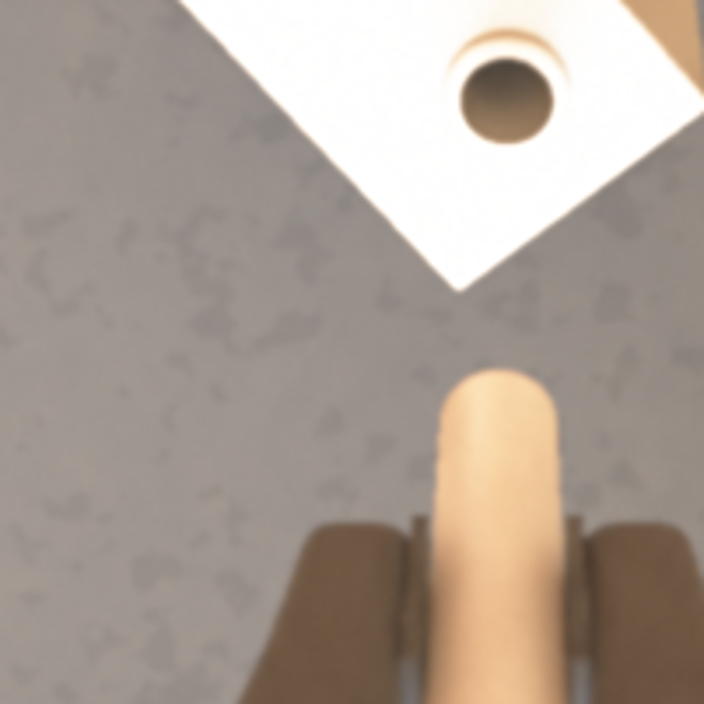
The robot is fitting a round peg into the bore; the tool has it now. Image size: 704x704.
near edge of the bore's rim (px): [508, 55]
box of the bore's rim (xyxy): [456, 55, 556, 147]
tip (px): [498, 424]
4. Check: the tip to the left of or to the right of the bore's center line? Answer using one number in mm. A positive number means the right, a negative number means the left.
0.2
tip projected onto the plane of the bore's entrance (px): [506, 160]
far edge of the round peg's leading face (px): [497, 477]
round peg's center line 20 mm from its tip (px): [497, 554]
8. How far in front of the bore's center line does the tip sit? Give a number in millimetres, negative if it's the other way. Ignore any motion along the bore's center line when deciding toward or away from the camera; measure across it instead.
-5.2
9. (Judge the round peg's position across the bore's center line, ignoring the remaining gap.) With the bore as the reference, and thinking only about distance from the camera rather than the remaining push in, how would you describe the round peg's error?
Further from the camera than the target
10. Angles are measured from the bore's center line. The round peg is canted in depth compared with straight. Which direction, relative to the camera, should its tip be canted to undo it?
Toward the camera
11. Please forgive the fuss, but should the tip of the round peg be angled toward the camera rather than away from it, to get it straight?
Yes
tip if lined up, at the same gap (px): [498, 357]
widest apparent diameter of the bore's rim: 100 px
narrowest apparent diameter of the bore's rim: 91 px
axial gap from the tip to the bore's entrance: 41.7 mm
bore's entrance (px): [506, 102]
